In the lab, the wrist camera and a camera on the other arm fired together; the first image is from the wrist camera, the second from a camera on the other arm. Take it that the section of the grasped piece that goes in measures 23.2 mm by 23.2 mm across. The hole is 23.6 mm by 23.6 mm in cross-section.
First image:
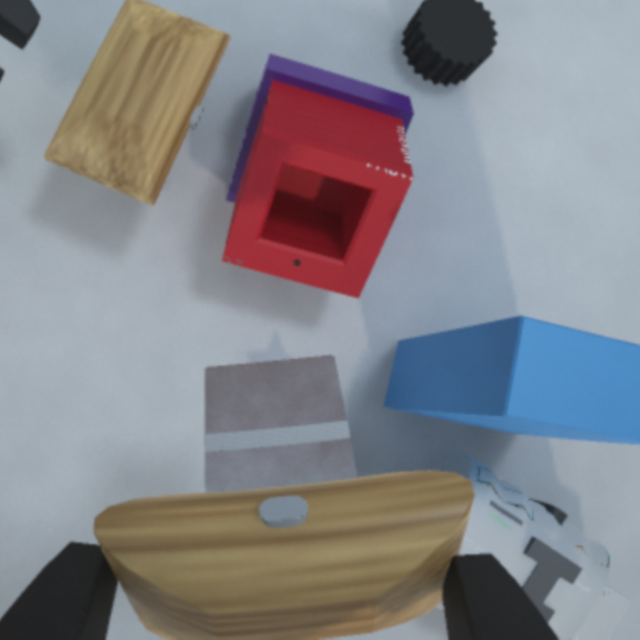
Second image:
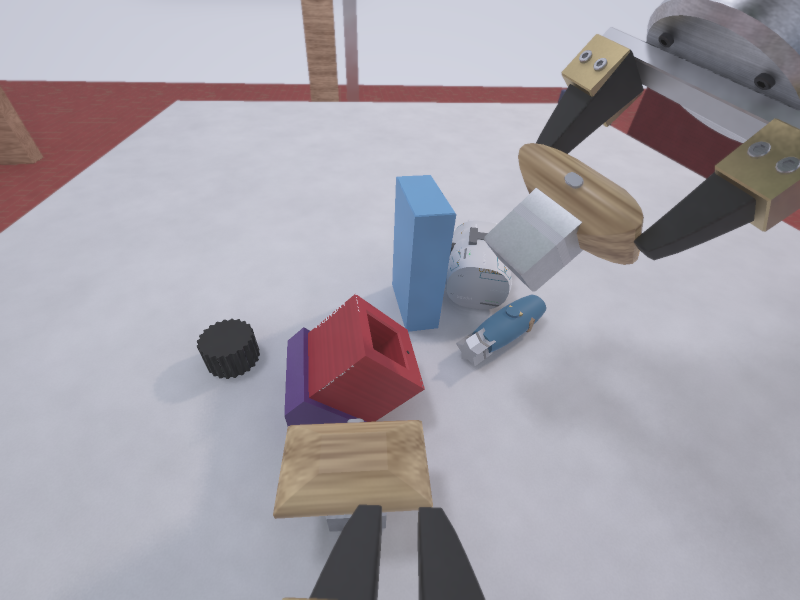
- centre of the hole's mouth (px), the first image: (314, 216)
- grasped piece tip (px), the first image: (273, 400)
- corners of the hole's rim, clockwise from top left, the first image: (284, 166), (373, 191), (342, 263), (259, 239)
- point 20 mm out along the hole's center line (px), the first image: (312, 261)
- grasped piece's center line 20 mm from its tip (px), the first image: (281, 487)
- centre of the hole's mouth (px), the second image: (387, 339)
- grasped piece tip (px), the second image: (508, 266)
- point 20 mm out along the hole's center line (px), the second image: (419, 316)
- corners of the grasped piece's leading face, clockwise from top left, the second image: (483, 239), (520, 275), (532, 291), (498, 258)
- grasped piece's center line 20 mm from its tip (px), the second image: (547, 231)
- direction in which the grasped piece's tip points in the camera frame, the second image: [-0.70, 0.68, 0.22]
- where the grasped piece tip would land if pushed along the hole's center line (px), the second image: (392, 350)
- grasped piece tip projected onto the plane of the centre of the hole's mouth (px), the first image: (291, 217)
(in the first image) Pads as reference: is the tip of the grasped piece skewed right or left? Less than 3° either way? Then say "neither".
left
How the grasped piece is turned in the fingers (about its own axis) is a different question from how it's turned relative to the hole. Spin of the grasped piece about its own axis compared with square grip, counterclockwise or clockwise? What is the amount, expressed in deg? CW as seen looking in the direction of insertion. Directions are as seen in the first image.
counterclockwise, 4°
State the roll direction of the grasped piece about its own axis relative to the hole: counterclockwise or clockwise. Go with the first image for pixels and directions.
counterclockwise
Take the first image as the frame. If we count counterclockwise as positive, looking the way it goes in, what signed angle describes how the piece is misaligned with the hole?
20°
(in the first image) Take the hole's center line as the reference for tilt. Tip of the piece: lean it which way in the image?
Right
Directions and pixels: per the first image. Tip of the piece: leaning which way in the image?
Left
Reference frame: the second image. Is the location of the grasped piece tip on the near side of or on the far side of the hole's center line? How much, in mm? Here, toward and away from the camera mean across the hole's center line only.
near side, 2.6 mm
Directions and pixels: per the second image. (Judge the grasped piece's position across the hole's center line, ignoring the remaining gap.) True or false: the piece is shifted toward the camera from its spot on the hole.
True
